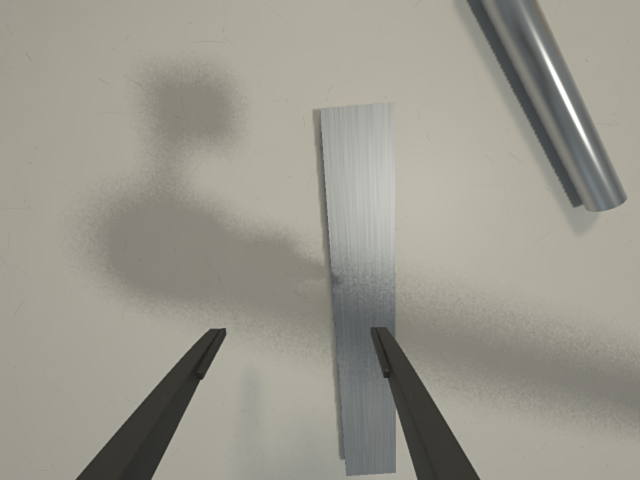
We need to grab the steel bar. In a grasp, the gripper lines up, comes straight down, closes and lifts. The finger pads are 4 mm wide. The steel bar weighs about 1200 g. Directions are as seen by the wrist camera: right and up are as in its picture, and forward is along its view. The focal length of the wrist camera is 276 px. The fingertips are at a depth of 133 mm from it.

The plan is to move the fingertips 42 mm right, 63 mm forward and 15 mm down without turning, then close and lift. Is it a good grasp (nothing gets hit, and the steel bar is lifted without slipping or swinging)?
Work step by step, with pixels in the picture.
Open fingertips: [315, 322] and [412, 321]
Their height above the table: 8 mm
Way in: clear.
The fingers overlap it by 6 mm from their tips.
Width at the pads: 41 mm
Once gripped, the pads press on it about 5° from head-on.
Weight: about 1200 g
Center of mass: [364, 321], 1 mm horizontally from the middle of where it's gripped
The pads can hold that.
Answer: Yes
